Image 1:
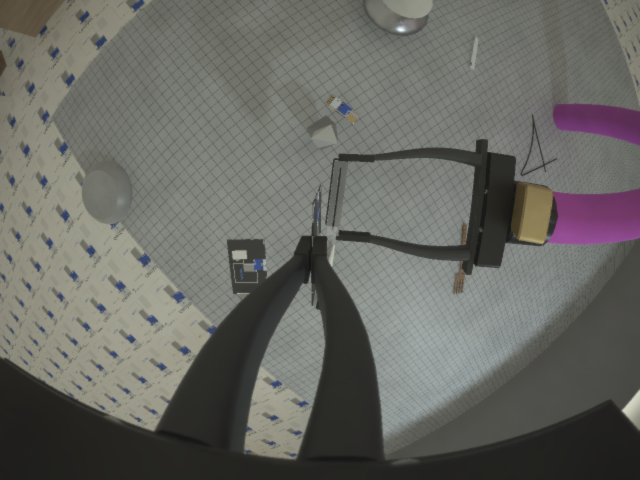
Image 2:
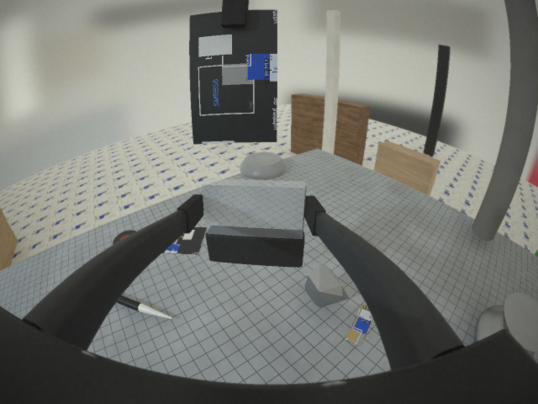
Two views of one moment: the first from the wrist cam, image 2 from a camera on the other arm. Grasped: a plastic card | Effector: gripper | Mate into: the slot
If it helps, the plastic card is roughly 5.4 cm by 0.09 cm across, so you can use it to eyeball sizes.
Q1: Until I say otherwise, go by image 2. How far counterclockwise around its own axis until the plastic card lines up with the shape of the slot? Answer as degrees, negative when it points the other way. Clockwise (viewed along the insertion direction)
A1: -5.9

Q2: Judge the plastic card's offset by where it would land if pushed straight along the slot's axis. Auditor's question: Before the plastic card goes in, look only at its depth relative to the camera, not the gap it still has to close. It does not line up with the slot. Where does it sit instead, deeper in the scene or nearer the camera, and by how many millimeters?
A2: Deeper in the scene, 13.7 mm
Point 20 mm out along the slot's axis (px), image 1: [336, 203]
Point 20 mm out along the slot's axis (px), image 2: [252, 150]
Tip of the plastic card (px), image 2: [234, 142]
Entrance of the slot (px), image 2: [253, 182]
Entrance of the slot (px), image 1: [336, 199]

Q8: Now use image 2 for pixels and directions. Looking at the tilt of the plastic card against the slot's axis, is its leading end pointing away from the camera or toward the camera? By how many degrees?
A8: 0.0°
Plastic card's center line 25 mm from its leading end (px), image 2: [233, 103]
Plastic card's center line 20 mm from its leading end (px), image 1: [319, 225]
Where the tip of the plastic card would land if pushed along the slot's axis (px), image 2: [235, 176]
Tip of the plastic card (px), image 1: [320, 219]
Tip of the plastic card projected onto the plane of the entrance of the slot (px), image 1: [321, 213]

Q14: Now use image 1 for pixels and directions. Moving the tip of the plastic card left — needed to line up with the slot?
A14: No

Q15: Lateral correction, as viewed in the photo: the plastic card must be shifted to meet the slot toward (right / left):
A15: Right
